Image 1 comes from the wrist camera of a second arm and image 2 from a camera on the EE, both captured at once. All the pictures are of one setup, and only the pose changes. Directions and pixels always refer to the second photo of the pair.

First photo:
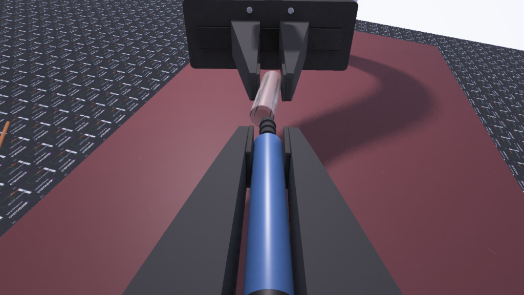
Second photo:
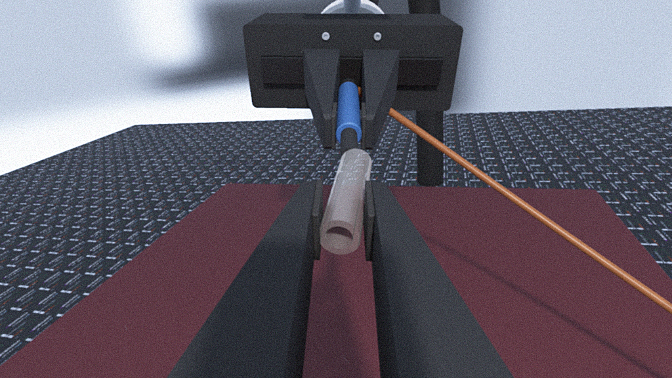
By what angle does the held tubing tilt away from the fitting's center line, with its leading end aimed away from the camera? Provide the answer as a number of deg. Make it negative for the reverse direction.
+1.1
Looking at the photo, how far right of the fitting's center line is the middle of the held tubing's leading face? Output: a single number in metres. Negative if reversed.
+0.0026
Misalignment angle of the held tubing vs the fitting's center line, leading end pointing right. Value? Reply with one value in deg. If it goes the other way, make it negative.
+7.1

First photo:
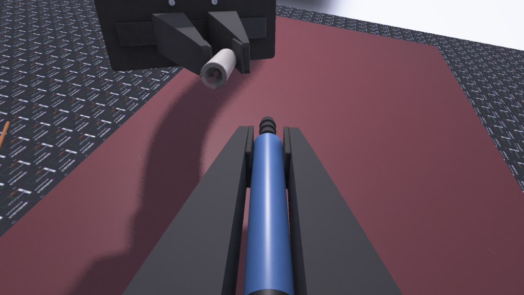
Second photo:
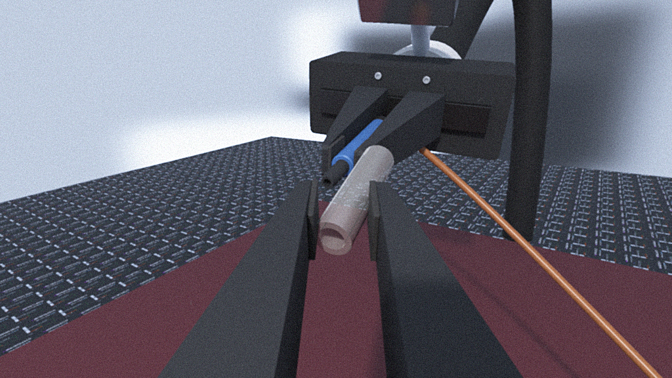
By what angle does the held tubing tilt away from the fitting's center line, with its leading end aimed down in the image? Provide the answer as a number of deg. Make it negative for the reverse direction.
-7.9
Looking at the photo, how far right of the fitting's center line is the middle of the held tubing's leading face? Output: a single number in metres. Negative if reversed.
+0.0244
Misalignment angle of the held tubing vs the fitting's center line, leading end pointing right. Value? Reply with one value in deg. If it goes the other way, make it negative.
+0.4

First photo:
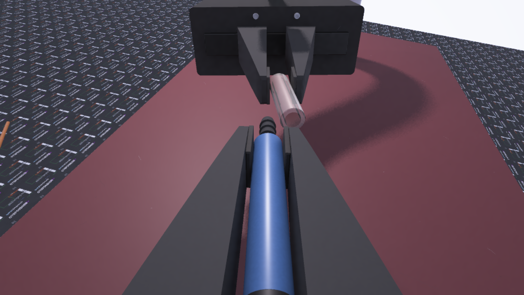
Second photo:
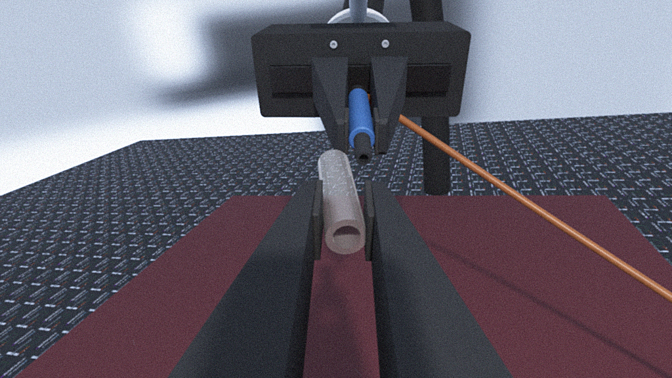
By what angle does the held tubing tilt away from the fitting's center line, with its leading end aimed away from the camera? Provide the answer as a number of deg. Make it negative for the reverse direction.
-0.2
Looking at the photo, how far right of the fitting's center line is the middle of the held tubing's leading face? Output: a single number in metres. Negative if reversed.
-0.0117
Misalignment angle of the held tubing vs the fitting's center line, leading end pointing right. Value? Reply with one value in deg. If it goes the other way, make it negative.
-6.2
